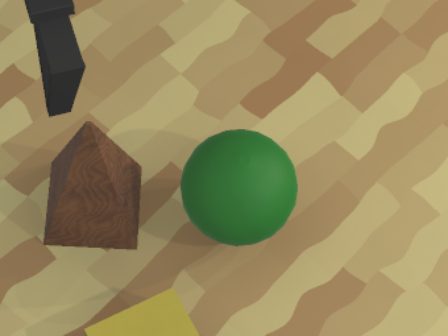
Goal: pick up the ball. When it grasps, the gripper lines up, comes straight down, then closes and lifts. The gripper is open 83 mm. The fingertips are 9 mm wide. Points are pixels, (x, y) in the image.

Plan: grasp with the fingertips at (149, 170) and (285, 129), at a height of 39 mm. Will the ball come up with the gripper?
No
